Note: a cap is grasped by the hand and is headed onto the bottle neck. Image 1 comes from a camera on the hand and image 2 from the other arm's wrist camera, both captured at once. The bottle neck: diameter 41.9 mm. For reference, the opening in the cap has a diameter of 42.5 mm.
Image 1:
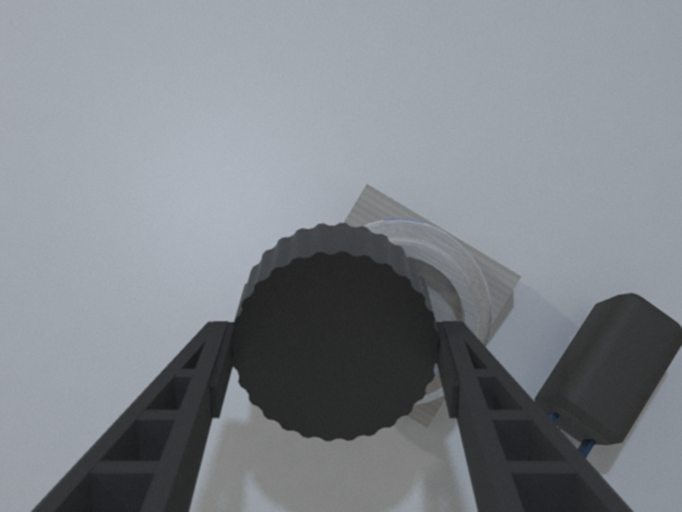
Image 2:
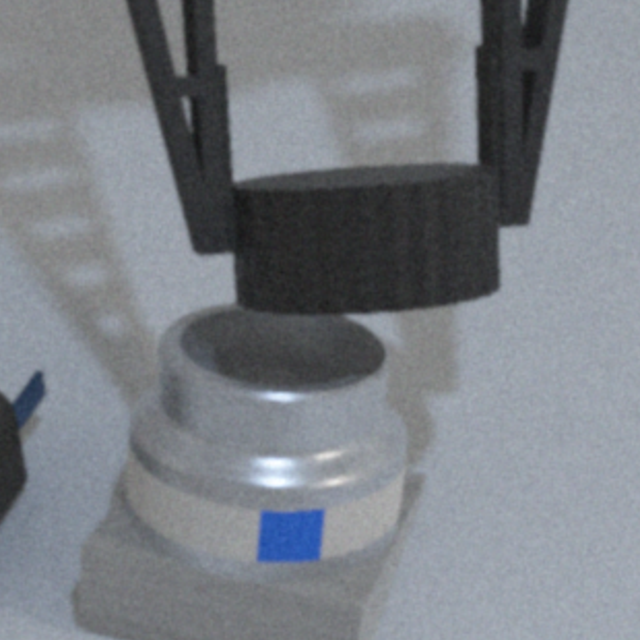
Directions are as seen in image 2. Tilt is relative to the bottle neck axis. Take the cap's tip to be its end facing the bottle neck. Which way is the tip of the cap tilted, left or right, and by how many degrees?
Right, 8.0 degrees
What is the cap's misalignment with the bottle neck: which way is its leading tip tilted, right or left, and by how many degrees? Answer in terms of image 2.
Right, 8.0 degrees
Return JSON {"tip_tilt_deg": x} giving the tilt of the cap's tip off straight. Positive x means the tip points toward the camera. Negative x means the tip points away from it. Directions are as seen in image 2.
{"tip_tilt_deg": 13.9}
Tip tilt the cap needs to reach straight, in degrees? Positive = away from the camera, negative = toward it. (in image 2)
+13.9°
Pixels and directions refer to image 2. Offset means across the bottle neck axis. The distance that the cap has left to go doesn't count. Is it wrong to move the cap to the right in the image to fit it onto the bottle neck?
Yes
